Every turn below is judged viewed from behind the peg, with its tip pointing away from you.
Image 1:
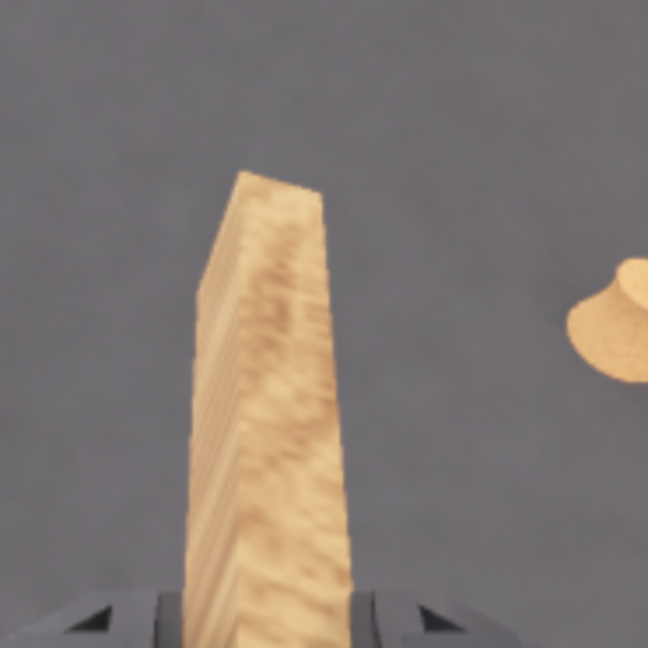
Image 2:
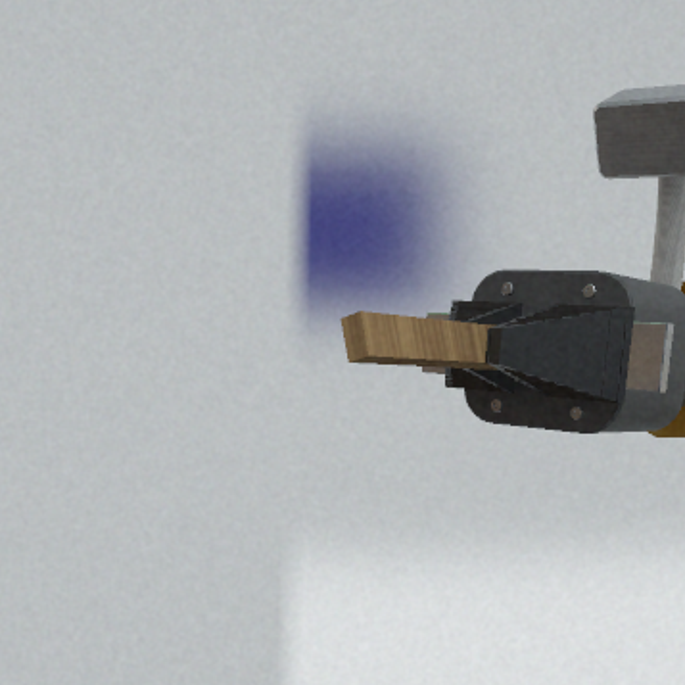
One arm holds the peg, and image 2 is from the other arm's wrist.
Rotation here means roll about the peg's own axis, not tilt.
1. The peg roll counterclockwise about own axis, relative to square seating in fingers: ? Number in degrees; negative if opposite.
-18

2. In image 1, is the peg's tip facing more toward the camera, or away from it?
Away

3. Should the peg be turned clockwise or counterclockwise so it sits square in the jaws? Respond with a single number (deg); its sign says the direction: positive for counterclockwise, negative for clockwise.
18
